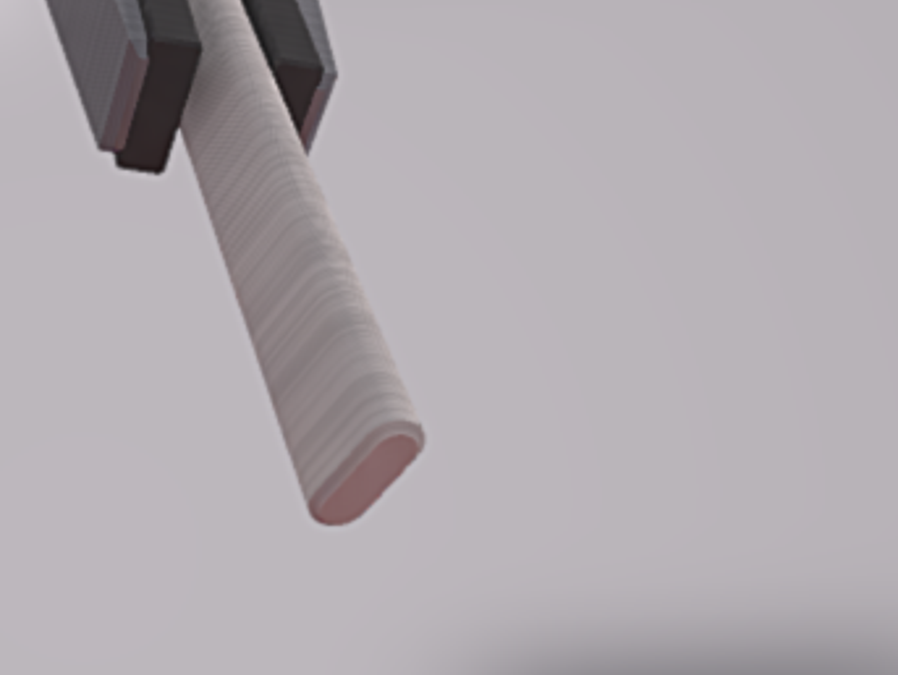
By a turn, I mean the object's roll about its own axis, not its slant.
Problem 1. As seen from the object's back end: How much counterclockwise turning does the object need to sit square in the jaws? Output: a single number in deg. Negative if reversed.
-19
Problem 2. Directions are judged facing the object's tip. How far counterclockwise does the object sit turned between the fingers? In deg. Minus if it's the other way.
-19
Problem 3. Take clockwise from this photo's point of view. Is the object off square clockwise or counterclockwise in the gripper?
clockwise
